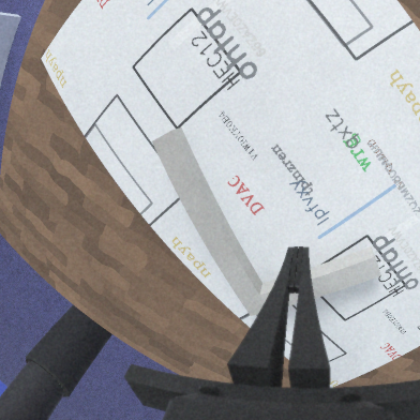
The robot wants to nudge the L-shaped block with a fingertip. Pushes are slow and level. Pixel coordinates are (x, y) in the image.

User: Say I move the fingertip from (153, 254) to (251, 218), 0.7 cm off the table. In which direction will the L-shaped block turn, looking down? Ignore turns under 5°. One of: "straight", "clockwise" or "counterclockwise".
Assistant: clockwise
